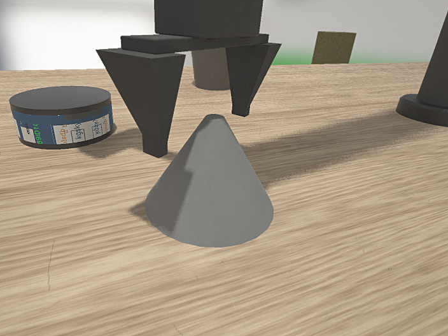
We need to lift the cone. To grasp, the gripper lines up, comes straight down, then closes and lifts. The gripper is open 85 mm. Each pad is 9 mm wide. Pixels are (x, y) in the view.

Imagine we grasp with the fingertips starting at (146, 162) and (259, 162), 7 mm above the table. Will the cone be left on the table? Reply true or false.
true
